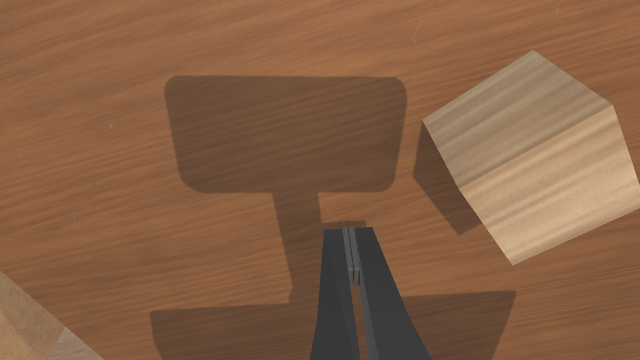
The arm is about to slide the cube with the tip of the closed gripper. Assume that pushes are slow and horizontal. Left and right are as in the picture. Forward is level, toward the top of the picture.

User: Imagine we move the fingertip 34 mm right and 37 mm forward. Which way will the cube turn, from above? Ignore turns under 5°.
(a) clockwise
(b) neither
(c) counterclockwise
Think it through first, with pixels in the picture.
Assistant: The push goes from [347, 235] to [465, 143].
In the picture, it goes mostly right.
The center of mass is at [522, 158]. Projected to the push's height, it's at [511, 144].
The push's line passes above the center of mass.
Pushing right, above the center of mass, turns it clockwise.
Answer: a

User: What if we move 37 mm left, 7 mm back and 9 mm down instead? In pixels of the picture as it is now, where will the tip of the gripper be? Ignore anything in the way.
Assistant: [247, 235]

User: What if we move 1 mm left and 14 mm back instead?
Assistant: [342, 261]

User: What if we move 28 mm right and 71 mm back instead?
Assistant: [402, 343]

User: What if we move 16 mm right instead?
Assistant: [392, 233]
